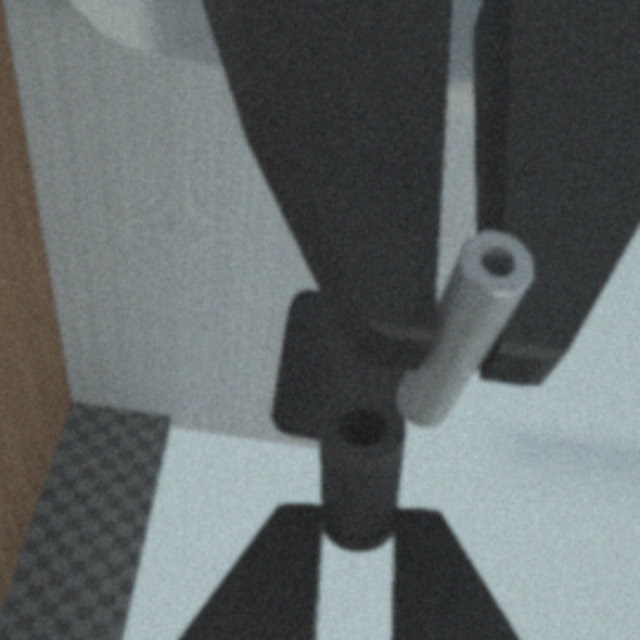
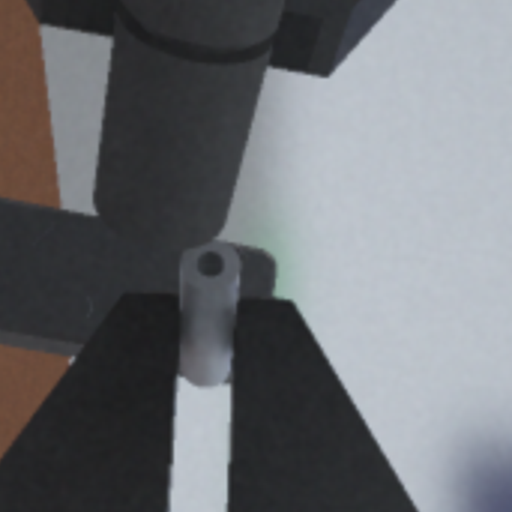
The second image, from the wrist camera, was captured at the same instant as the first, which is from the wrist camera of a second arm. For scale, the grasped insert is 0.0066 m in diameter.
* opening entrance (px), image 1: (362, 426)
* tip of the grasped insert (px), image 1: (423, 402)
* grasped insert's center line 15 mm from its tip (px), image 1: (462, 329)
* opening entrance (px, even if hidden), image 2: (160, 205)
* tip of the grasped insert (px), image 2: (210, 264)
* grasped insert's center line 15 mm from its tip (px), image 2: (207, 330)
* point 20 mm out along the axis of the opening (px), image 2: (132, 352)
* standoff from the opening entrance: 13.0 mm
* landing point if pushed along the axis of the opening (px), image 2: (235, 166)
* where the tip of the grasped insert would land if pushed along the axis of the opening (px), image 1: (414, 473)
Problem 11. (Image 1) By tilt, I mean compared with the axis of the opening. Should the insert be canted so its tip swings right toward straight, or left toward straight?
Right
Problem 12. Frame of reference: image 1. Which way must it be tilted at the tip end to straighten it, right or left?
right
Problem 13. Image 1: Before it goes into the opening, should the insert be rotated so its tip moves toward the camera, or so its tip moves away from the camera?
It should be rotated so its tip moves toward the camera.
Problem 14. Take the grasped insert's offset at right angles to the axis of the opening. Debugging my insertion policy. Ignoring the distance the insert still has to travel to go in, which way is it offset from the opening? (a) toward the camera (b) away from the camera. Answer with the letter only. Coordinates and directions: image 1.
a
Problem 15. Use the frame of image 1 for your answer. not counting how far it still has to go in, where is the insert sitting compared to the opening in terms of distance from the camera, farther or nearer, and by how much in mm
nearer, 7.6 mm
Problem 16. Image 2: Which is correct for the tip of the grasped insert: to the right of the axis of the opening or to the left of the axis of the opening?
right
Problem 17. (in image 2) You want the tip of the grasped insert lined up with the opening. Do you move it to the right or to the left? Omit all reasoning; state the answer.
left
